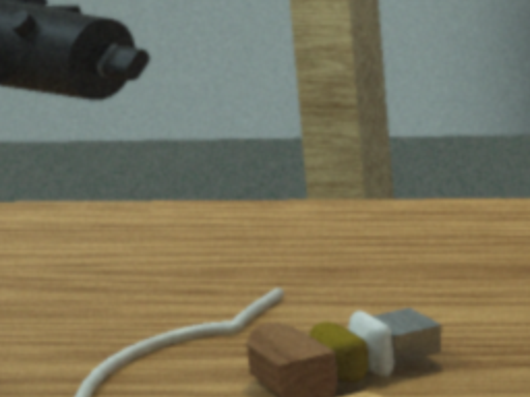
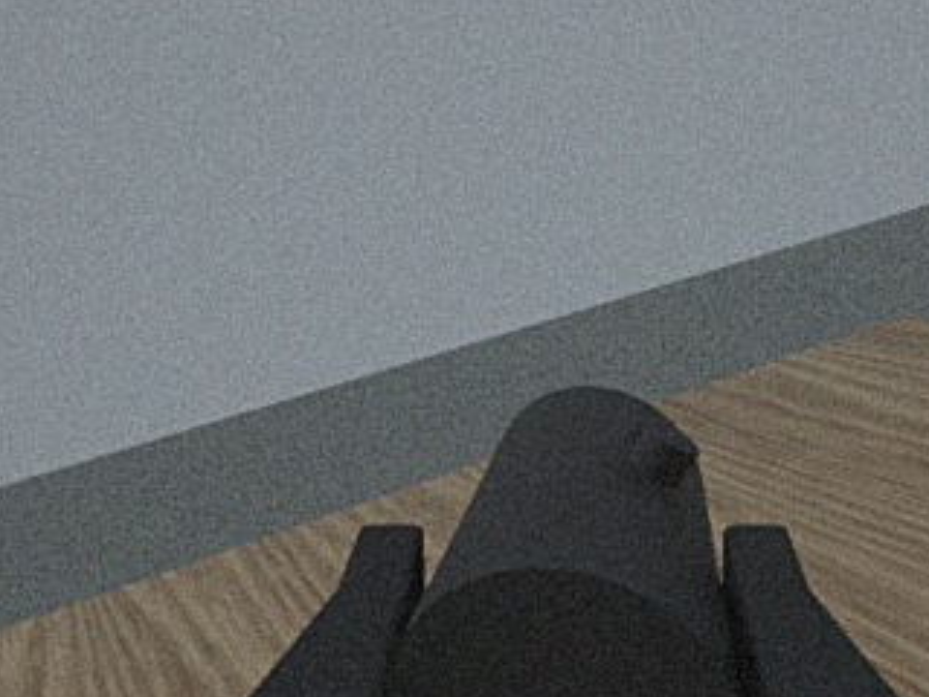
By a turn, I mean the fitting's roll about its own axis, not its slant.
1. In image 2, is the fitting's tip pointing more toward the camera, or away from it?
away

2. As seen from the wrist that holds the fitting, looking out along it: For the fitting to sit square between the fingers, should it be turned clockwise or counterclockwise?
counterclockwise

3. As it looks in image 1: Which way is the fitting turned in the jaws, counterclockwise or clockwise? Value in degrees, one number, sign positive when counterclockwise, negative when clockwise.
+31
